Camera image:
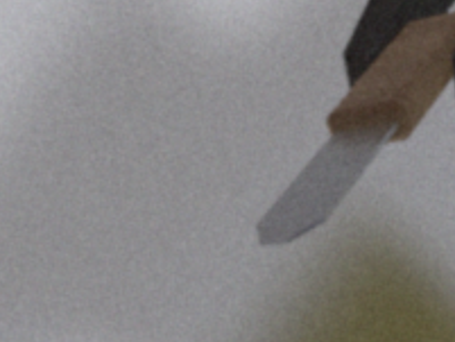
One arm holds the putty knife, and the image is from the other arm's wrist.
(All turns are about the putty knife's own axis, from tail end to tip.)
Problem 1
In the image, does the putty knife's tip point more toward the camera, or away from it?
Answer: Toward

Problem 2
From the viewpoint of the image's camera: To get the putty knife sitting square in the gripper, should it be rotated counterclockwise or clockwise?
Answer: Clockwise
